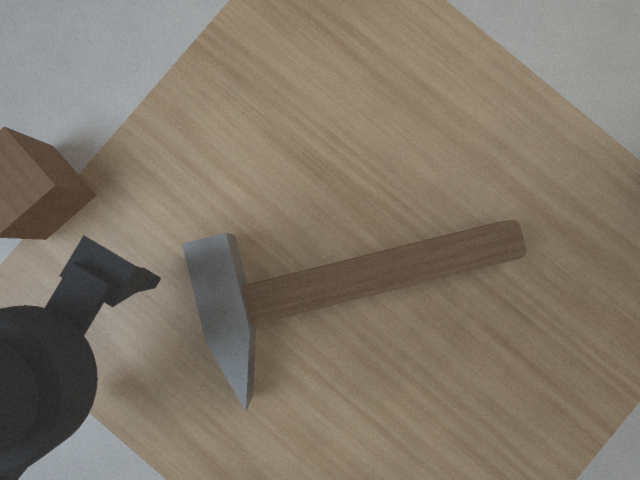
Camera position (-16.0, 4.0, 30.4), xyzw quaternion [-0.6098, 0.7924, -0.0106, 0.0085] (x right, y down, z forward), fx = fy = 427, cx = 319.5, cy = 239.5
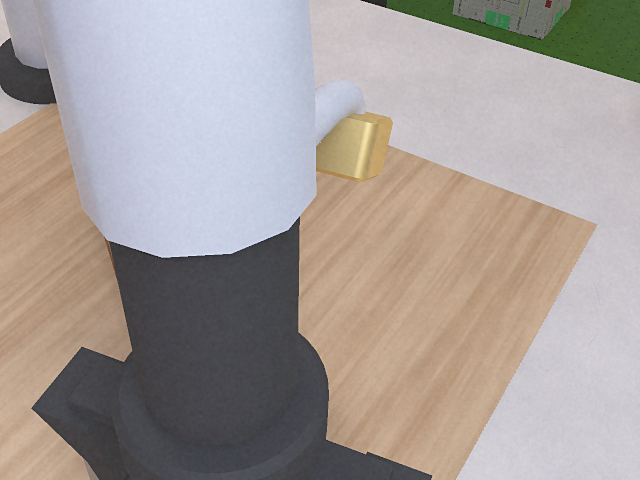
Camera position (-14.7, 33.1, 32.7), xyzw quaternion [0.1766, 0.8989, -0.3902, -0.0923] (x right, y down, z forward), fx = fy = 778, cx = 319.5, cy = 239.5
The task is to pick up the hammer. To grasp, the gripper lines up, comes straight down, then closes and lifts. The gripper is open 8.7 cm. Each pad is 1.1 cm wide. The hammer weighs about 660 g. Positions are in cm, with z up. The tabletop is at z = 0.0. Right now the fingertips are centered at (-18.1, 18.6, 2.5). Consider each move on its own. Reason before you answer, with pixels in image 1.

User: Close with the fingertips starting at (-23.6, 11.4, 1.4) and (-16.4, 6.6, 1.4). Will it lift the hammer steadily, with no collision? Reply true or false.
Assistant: Open fingertips: (242, 390) and (283, 267)
Their height above the table: 1.4 cm
Way in: a finger hits the hammer at (246, 402).
Answer: false

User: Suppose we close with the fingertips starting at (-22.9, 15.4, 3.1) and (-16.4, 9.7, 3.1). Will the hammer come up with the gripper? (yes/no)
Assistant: Open fingertips: (173, 404) and (235, 281)
Their height above the table: 3.1 cm
Way in: clear.
Between the pads: nothing. They close 0.2 cm short of it.
Answer: no
